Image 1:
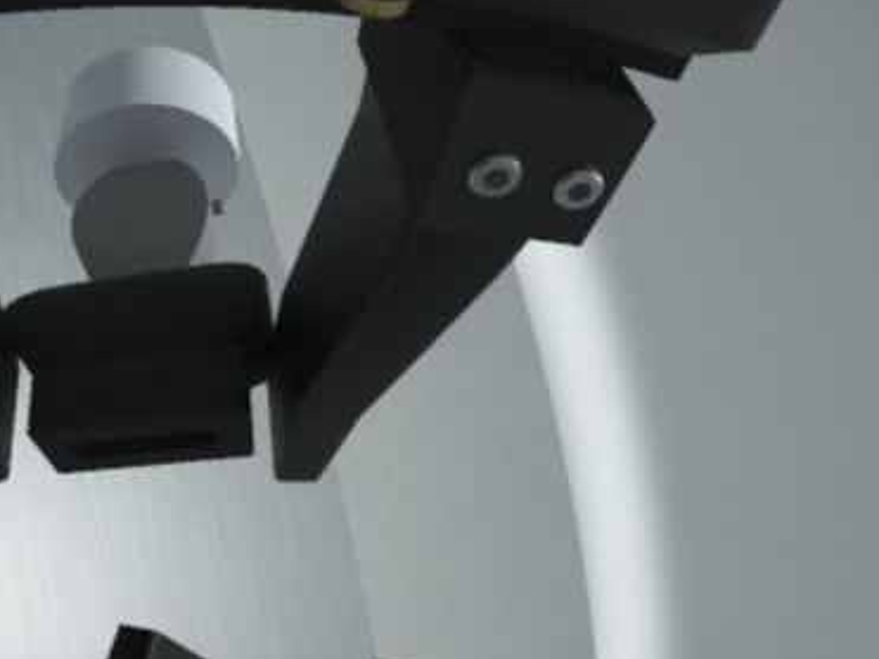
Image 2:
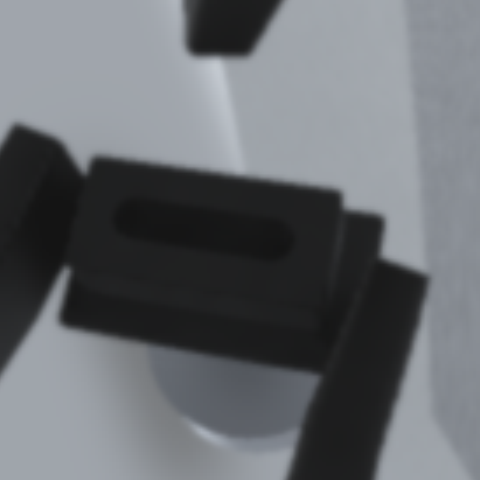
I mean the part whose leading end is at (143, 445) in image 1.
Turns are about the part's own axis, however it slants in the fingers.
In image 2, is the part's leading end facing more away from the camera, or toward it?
toward
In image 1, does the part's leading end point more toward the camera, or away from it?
toward
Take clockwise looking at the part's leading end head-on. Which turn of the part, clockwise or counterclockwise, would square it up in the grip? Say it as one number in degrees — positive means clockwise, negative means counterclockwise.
12.0
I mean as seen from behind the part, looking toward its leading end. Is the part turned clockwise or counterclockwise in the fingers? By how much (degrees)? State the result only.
12.0° clockwise
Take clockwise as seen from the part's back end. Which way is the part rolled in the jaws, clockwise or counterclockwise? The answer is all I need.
clockwise
